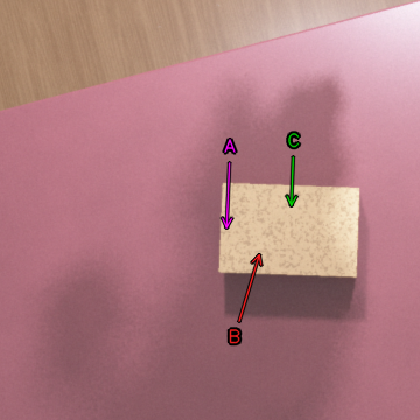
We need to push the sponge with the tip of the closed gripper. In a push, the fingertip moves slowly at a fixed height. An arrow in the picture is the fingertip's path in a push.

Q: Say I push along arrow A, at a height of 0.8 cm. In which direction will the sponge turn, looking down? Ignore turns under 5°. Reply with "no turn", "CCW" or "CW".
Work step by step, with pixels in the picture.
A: The push goes from (229, 162) to (226, 227).
In the picture, it goes mostly down.
The center of mass is at (290, 231).
The push's line passes left of the center of mass.
Pushing down, left of the center of mass, turns it counterclockwise.
Answer: CCW
